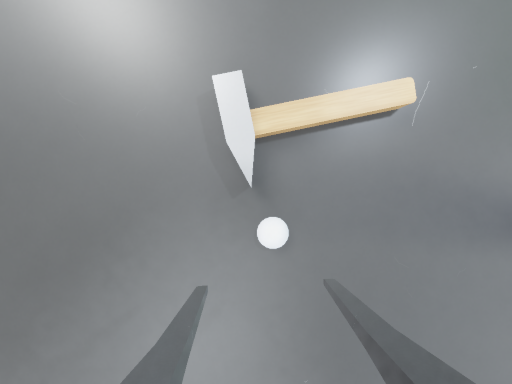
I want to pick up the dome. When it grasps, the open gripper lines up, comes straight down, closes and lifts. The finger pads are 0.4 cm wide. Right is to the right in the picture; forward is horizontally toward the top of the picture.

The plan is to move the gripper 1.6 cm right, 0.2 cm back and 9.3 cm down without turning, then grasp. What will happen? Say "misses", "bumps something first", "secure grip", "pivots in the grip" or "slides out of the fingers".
slides out of the fingers

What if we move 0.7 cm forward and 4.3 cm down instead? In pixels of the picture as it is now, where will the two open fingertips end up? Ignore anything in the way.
(216, 251) and (305, 247)

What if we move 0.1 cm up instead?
(207, 289) and (324, 282)
